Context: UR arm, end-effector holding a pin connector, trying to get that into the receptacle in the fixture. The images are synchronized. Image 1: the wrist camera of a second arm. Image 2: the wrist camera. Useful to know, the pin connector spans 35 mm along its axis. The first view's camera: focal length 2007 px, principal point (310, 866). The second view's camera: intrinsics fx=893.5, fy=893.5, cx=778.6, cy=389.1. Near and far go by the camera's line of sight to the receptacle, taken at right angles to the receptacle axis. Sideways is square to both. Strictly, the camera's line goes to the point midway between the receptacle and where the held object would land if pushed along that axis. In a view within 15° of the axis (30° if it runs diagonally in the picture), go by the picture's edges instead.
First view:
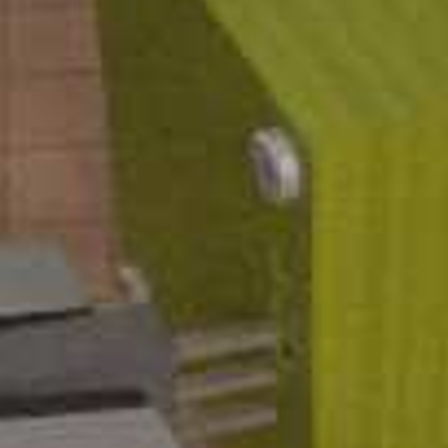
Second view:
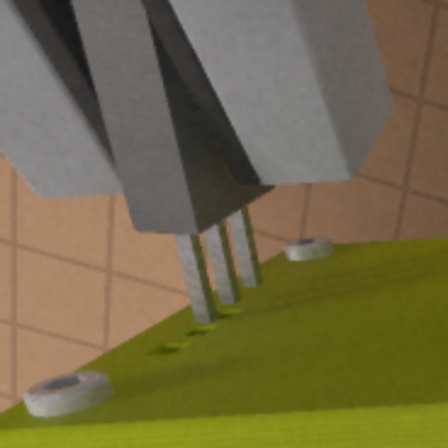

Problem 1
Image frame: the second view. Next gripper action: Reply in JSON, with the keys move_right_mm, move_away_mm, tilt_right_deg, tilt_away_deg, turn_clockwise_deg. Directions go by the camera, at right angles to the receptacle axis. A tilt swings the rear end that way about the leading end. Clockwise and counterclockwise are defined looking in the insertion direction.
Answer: {"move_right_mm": -3.9, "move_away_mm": -6.2, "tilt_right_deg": -4, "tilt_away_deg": 8, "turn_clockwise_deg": 0}
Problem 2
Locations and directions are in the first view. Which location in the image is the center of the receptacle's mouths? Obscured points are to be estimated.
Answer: (281, 309)
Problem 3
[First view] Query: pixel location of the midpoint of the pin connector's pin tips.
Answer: (276, 370)
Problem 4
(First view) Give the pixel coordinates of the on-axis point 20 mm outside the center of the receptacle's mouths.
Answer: (74, 384)
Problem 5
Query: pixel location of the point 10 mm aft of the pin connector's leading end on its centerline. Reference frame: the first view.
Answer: (172, 391)
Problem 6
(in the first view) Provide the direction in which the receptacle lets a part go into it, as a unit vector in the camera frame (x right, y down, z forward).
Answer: [0.90, -0.39, 0.22]
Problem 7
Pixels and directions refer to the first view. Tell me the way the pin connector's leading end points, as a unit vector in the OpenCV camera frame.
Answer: [0.95, -0.24, 0.22]
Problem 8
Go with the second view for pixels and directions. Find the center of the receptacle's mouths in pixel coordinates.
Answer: (197, 330)
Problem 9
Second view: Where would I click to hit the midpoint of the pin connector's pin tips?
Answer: (231, 301)
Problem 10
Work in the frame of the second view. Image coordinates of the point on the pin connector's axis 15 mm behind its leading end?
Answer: (201, 168)
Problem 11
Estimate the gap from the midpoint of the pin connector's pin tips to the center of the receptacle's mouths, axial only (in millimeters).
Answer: 0.7
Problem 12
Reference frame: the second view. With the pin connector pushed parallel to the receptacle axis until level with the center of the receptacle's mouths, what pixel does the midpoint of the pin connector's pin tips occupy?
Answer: (233, 307)
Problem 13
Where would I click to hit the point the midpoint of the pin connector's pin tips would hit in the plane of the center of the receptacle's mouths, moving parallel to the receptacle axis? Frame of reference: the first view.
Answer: (283, 368)
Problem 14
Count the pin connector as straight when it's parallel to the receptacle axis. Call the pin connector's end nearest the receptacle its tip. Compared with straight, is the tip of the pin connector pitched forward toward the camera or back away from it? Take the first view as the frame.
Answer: The tip is pitched forward toward the camera.
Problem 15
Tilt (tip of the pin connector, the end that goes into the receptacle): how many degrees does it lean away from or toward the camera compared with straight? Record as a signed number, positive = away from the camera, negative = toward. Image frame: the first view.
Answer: -1.8°
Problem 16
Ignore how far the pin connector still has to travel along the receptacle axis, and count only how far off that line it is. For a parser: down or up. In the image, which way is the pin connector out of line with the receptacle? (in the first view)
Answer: down
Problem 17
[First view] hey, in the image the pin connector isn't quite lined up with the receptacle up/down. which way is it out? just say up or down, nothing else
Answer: down
